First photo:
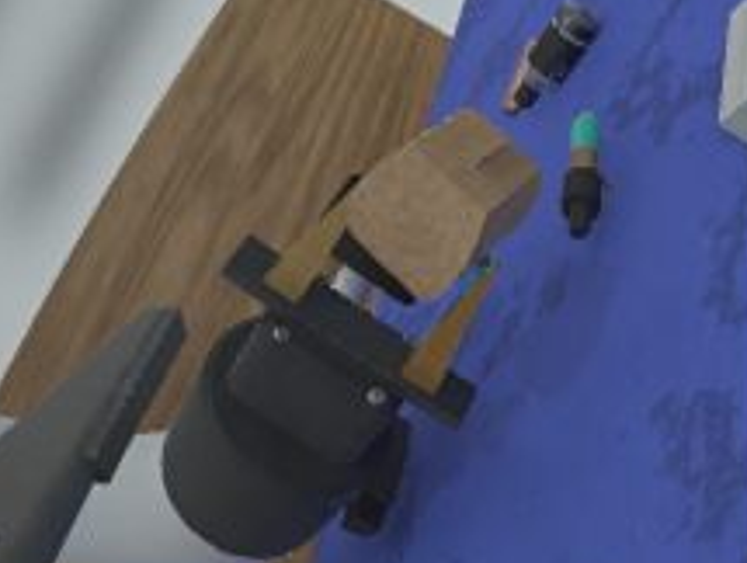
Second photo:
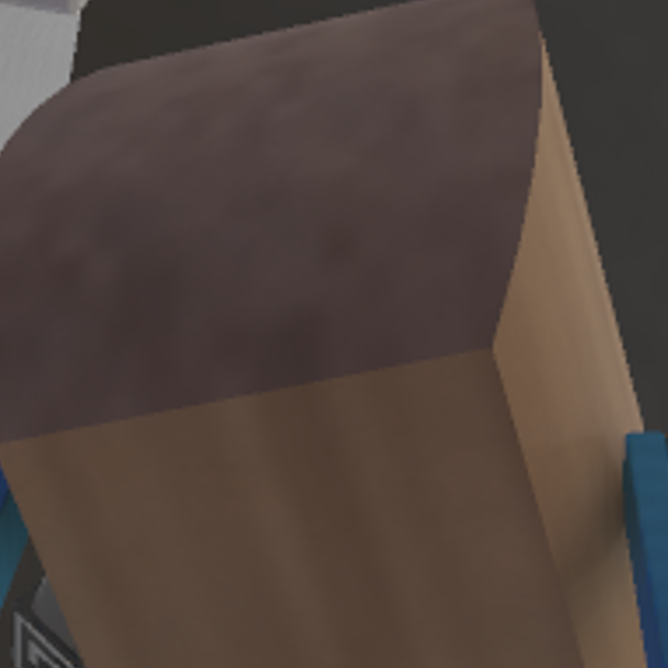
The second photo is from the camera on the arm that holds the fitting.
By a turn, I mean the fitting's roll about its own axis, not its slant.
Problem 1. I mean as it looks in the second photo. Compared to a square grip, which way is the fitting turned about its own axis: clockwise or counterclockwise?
Counterclockwise
